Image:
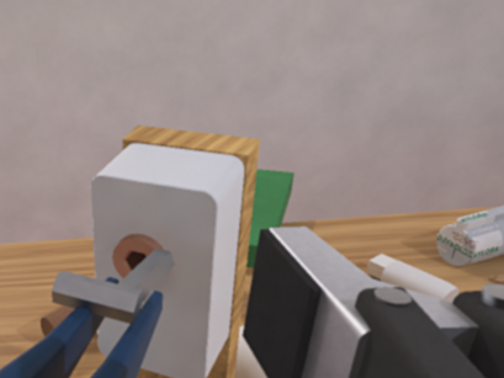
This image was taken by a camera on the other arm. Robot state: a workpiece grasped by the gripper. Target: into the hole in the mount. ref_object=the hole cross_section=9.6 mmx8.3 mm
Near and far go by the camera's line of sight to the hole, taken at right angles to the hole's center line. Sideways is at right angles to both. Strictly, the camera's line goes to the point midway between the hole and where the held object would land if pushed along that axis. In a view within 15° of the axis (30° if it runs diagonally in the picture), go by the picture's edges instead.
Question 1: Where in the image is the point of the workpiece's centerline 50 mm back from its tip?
(121, 302)

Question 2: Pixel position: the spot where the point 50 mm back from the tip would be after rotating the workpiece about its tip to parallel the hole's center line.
(93, 351)

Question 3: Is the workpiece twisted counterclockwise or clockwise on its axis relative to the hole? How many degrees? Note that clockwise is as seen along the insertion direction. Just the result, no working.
clockwise, 4°

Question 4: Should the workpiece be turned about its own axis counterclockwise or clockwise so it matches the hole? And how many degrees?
counterclockwise, 4°

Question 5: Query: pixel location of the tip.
(161, 261)

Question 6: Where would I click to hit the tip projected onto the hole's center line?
(129, 273)

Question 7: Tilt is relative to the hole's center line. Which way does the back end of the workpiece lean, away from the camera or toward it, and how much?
Toward the camera, 21 degrees.

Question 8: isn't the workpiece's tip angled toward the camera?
no

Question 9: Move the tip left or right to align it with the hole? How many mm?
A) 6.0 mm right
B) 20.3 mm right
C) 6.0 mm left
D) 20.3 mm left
C

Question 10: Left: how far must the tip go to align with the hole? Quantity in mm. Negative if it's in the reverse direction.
6.0

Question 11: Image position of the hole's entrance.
(137, 263)

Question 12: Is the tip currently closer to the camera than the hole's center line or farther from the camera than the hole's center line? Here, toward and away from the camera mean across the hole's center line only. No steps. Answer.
closer

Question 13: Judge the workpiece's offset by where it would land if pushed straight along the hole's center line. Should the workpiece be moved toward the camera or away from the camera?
away from the camera

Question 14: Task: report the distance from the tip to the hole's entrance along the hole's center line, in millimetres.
7.0 mm

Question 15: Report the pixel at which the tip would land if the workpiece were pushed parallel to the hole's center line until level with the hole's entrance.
(169, 250)

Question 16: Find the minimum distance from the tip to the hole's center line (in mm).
14.1 mm
